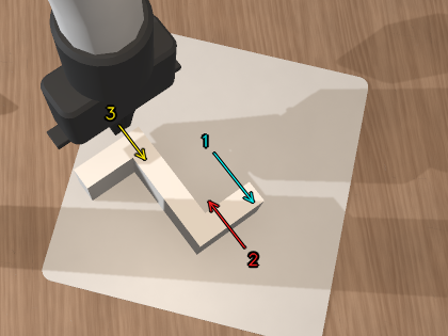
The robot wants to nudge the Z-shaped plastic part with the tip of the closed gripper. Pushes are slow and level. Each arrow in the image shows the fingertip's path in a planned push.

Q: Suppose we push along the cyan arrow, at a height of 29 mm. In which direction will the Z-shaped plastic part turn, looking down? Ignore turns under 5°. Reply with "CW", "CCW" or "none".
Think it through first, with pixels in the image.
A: The push goes from (214, 153) to (252, 201).
In the image, it goes mostly down.
The center of mass is at (168, 191).
The push's line passes right of the center of mass.
Pushing down, right of the center of mass, turns it clockwise.
Answer: CW
